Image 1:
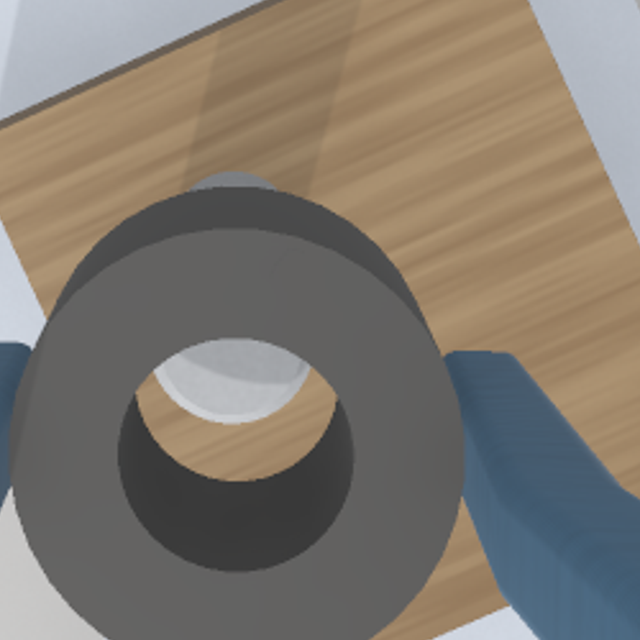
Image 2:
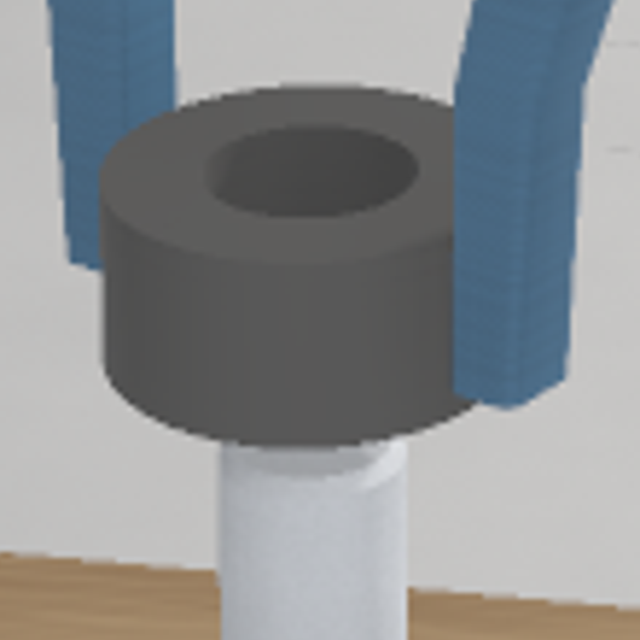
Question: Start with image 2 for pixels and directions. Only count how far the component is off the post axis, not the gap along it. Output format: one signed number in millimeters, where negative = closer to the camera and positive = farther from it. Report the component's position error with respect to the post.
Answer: 1
